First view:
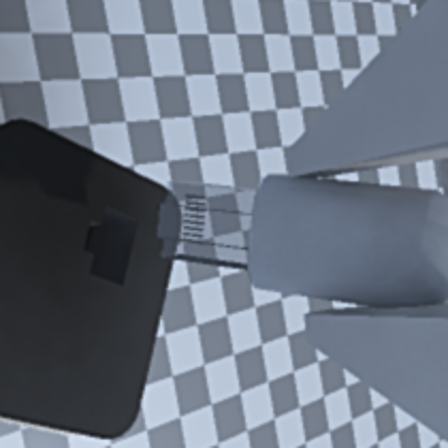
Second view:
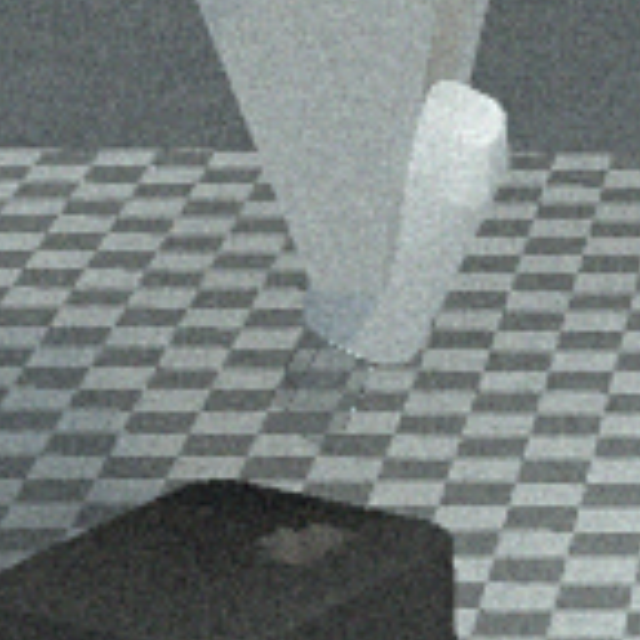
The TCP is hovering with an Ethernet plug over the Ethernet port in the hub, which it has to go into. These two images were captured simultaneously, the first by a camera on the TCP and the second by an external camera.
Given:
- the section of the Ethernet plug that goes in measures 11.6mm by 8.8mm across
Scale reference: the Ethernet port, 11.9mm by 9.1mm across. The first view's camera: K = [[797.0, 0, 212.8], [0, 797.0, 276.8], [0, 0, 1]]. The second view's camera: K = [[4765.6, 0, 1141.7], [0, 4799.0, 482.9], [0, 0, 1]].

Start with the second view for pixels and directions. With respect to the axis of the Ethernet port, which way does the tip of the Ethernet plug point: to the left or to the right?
left
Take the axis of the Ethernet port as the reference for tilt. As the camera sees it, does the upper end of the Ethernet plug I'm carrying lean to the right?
Yes
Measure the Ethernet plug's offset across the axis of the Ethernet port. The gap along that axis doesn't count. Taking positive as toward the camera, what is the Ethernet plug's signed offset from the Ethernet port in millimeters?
-3 mm
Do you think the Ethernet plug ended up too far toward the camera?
No
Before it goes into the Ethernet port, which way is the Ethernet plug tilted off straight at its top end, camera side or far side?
Camera side
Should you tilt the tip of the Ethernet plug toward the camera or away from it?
toward
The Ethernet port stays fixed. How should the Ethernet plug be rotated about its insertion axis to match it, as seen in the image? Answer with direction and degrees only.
clockwise 23.3 degrees
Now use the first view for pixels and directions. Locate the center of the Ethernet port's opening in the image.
(115, 246)
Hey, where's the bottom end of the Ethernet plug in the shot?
(172, 218)
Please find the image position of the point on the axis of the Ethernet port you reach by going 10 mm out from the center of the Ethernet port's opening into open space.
(150, 241)
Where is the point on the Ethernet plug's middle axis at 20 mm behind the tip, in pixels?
(296, 234)
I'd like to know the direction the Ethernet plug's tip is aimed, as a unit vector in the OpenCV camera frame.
[-0.92, -0.14, 0.35]
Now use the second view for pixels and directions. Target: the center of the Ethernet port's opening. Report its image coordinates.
(307, 544)
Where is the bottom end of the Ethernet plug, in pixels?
(319, 413)
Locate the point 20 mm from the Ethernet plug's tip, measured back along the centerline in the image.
(382, 282)
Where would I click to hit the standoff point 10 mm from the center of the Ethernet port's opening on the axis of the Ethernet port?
(304, 461)
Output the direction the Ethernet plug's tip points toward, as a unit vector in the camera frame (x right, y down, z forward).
[-0.44, 0.72, 0.53]
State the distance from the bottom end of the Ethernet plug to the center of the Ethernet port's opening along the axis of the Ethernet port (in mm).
15 mm
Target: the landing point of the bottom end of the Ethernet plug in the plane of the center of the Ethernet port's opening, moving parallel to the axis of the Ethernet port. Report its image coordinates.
(324, 535)
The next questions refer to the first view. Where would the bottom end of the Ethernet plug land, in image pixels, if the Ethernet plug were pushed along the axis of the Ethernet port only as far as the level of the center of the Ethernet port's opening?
(118, 227)
